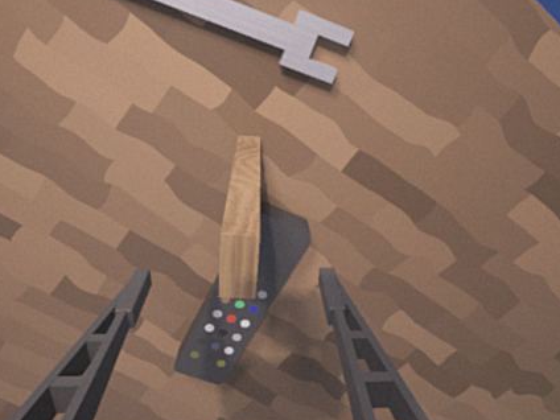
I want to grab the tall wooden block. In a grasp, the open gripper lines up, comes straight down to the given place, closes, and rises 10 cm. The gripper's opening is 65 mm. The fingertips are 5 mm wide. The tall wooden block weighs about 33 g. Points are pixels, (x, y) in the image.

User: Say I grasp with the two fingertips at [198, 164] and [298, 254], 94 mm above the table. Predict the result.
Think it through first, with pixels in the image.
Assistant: Way in: clear.
The fingers overlap it by 24 mm from their tips.
They meet a corner or a slope.
That's too steep for friction to hold.
Answer: It slips out as the fingers close.
